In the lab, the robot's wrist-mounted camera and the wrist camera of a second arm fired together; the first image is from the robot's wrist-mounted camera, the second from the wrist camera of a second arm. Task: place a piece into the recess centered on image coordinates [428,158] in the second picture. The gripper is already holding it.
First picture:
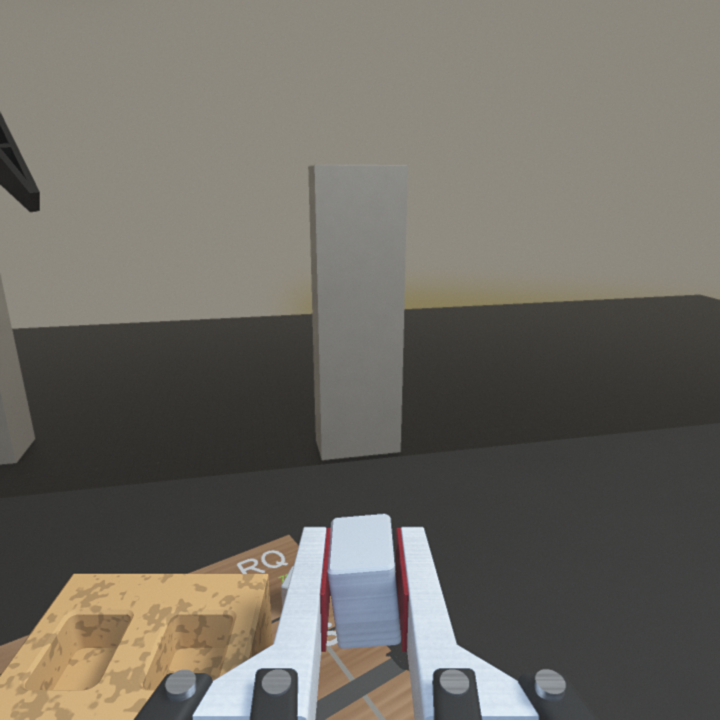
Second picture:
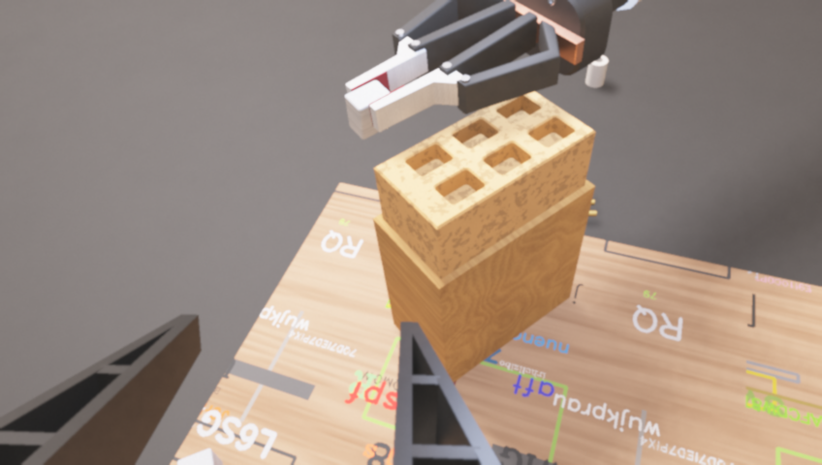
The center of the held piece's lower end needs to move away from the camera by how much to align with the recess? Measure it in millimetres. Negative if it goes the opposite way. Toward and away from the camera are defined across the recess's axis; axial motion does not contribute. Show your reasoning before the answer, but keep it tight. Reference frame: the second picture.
The second picture: lower end at [371, 125], recess at [428, 158]
The first picture: lower end at [369, 615], recess at [190, 646]
Let g be the gap along the axis, d the offset away from the second picture's camera, and s the offset to the right in the second picture
s ≈ -28.1 mm
In the second picture it looks 20.7 mm out along the axis: 0.73 g + 0.68 d + 0.04 s = 20.7
In the first picture it looks -4.5 mm out along the axis: 0.72 g - 0.55 d - 0.43 s = -4.5
Solving: g = 0.8 mm, d = 31.2 mm
=> -31.2
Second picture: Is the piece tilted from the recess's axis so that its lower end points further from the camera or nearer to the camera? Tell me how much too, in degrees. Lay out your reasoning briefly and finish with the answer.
Lower end at [371, 125]
20 mm back along its center line: [368, 97]
If it were straight, that would be at [366, 95]
The difference has a component of 2.0 px nearer to the camera
At about 1.18 px/mm, that's 2.0 / 1.18 = 1.7 mm
Its tail end leans asin(1.7 / 20) = 5° that way, so its lower end points further from the camera
=> further, 5°
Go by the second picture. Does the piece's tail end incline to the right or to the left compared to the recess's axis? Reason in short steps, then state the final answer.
Lower end at [371, 125]
20 mm back along its center line: [368, 97]
If it were straight, that would be at [366, 95]
The difference has a component of 1.9 px to the right
At about 1.92 px/mm, that's 1.9 / 1.92 = 1.0 mm
Its tail end leans asin(1.0 / 20) = 3° that way, so its lower end points to the left
=> right
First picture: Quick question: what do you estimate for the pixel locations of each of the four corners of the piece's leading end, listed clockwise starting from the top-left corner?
[343, 589], [393, 585], [398, 644], [340, 648]
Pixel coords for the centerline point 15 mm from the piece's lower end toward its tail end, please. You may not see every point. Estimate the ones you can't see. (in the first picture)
[363, 564]
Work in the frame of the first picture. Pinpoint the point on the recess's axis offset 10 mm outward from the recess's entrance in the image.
[186, 611]
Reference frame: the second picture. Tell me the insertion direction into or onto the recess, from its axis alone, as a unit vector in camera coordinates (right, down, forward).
[0.08, 0.64, 0.76]
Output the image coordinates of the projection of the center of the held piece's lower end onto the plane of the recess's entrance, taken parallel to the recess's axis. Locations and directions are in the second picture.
[371, 126]
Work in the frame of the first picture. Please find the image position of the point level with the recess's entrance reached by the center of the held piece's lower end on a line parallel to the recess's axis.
[369, 617]
